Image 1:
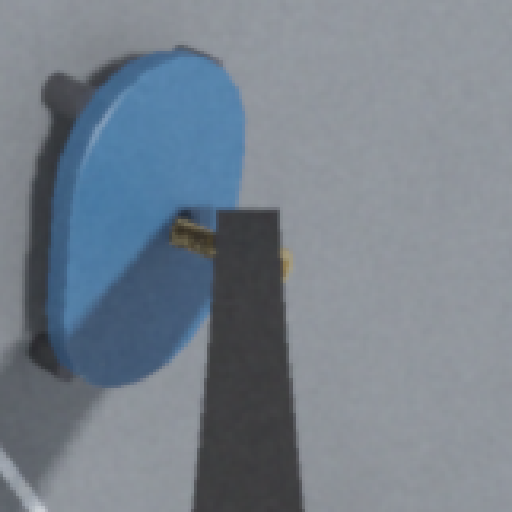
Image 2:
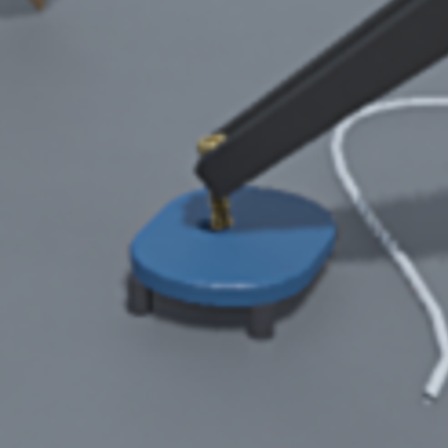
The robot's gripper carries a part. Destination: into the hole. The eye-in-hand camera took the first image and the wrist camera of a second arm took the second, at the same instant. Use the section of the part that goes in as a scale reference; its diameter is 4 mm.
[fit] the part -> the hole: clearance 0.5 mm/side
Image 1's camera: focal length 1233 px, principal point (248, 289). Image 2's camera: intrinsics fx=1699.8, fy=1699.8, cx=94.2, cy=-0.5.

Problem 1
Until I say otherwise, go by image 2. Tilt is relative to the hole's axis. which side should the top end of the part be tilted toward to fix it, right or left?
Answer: right
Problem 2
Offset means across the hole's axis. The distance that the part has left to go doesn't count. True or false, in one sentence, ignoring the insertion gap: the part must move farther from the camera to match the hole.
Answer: True, it must move farther from the camera.
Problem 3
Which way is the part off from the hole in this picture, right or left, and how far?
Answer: Right, 2 mm
